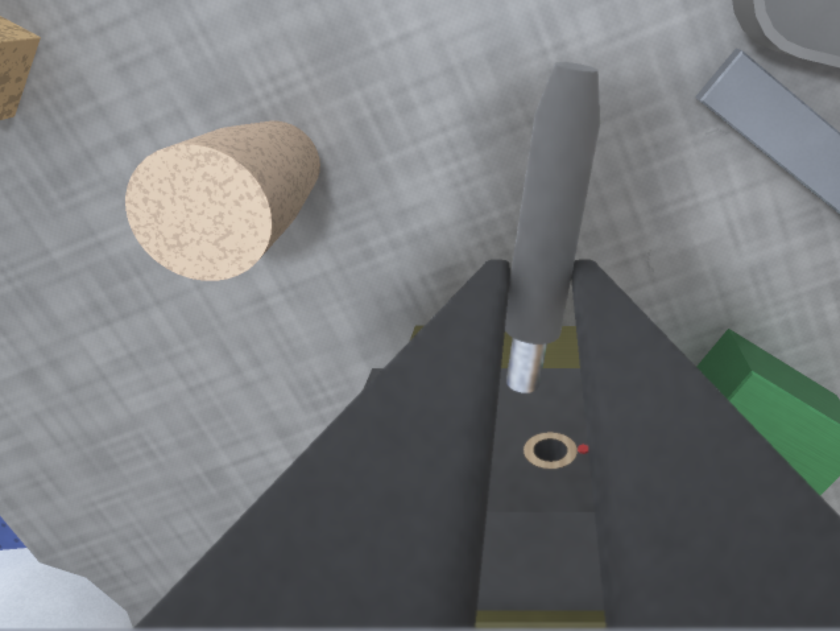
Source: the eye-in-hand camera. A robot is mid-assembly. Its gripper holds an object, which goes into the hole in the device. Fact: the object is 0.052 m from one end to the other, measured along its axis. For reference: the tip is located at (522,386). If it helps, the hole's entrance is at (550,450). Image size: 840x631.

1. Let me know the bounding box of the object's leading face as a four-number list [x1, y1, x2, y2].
[510, 378, 533, 393]

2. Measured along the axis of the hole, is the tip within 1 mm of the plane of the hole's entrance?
No

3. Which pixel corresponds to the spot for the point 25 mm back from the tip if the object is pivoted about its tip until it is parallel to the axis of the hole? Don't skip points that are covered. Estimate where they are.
(520,242)

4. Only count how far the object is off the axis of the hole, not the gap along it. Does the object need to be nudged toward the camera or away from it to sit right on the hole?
Away from it

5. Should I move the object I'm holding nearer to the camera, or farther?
I should move it farther.

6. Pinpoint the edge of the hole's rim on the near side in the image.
(550,461)

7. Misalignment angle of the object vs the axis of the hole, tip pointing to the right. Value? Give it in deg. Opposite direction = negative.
-9

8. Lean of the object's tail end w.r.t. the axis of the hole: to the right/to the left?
Right

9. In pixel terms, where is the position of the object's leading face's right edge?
(533,387)

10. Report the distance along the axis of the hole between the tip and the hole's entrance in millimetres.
17.3 mm

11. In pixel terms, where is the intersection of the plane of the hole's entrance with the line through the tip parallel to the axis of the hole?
(522,473)

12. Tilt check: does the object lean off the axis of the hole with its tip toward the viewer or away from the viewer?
Away

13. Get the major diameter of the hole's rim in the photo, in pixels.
34

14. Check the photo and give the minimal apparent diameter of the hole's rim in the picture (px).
23

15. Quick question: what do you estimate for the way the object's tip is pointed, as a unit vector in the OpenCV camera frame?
[-0.15, 0.92, 0.35]
